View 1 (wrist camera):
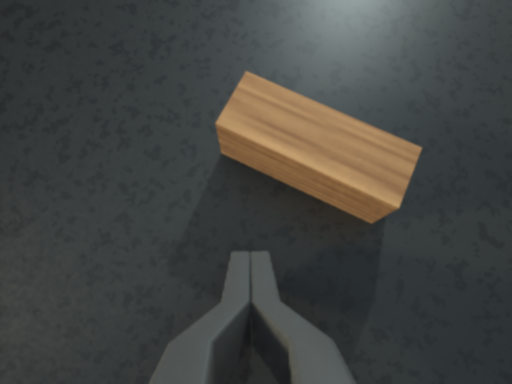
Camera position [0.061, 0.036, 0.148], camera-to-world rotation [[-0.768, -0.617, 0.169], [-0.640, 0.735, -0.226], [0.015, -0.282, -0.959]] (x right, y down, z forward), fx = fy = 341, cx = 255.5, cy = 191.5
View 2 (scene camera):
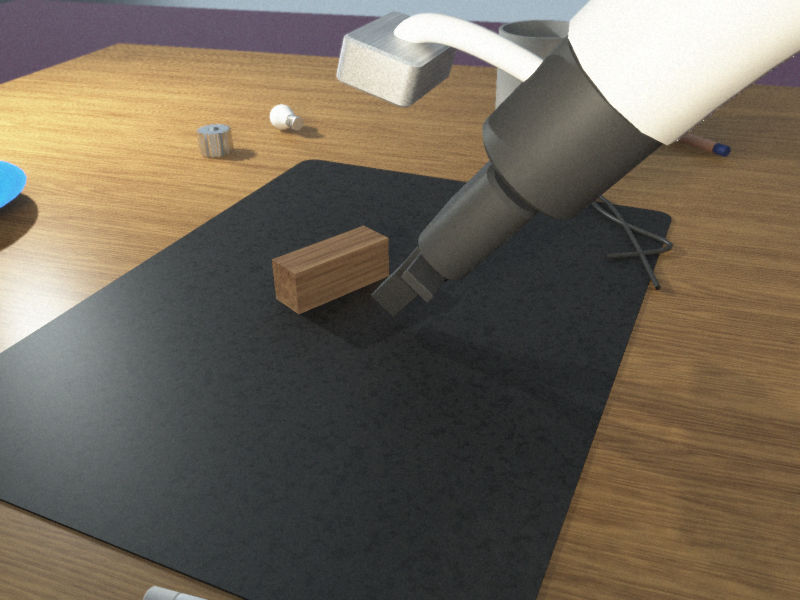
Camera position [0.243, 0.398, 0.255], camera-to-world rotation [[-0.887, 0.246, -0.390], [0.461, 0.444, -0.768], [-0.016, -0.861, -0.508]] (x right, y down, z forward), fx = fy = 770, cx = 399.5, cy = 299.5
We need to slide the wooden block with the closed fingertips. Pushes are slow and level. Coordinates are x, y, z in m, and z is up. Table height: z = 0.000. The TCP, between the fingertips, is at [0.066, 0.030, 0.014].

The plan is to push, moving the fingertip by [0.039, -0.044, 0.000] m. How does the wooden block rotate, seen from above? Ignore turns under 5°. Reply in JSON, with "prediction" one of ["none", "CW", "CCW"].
{"prediction": "CW"}
